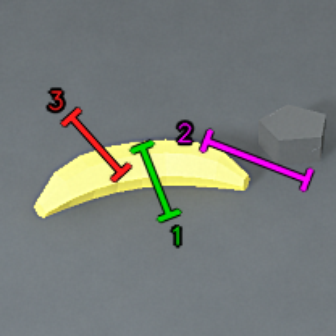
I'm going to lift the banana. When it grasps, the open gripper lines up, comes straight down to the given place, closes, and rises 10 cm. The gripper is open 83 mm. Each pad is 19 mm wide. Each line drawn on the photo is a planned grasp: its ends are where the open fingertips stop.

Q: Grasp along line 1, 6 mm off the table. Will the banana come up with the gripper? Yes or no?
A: Yes
